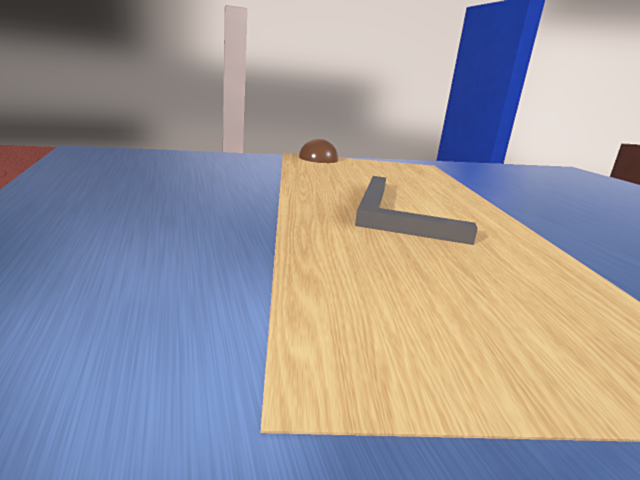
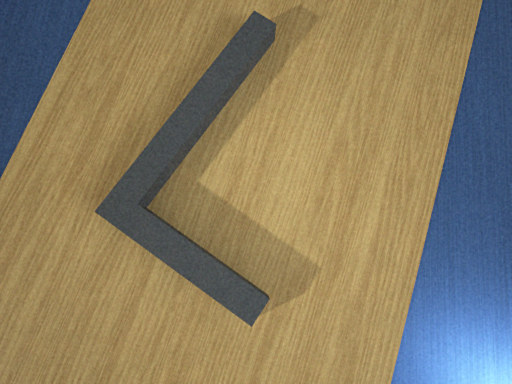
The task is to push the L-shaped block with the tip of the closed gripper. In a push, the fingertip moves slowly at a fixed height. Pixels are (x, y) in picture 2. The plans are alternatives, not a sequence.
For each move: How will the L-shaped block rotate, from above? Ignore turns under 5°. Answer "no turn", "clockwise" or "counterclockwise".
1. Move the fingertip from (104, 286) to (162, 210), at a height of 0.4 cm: no turn
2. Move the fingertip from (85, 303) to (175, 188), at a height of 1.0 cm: no turn
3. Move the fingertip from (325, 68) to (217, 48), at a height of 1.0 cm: counterclockwise
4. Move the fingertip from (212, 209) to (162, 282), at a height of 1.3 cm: clockwise
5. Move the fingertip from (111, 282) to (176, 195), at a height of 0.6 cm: no turn
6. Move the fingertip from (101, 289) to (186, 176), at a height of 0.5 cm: no turn
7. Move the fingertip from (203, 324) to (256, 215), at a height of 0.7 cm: counterclockwise
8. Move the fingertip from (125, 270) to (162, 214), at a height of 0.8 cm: no turn
